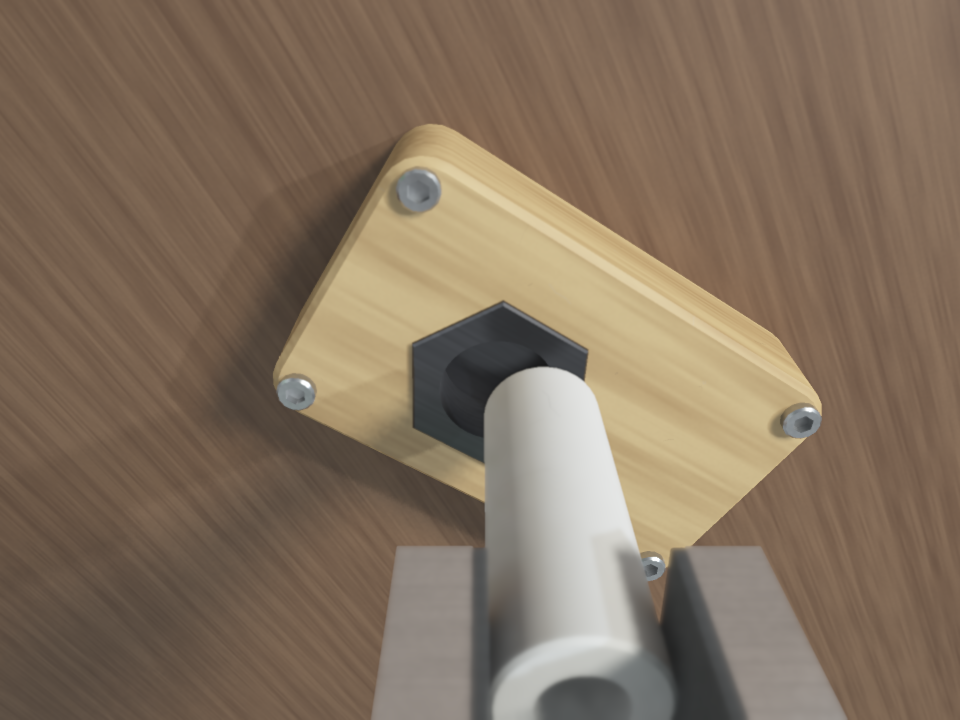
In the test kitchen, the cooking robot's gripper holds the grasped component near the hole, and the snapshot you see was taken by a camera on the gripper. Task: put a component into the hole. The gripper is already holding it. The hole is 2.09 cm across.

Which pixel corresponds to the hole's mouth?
(497, 392)
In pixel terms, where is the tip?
(541, 418)
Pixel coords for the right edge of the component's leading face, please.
(598, 414)
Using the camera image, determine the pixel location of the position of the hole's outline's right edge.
(556, 388)
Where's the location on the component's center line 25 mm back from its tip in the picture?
(556, 521)
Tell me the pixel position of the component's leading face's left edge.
(484, 422)
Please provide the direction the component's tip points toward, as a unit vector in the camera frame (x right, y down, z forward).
[0.00, -0.45, 0.89]
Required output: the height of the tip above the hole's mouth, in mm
16 mm
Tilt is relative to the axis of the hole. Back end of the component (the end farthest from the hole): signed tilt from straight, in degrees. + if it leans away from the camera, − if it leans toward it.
-4°
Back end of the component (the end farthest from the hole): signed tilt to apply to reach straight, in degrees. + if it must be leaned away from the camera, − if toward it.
4°
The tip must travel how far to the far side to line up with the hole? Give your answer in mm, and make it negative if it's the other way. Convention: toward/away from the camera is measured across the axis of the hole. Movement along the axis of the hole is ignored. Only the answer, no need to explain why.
5
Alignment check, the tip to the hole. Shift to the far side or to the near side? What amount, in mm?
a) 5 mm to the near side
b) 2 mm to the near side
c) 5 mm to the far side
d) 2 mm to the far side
c
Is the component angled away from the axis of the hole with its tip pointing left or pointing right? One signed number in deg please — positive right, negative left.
-1
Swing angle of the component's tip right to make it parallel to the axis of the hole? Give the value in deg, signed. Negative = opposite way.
1
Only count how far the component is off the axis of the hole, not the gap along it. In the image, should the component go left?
Yes
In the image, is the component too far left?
No
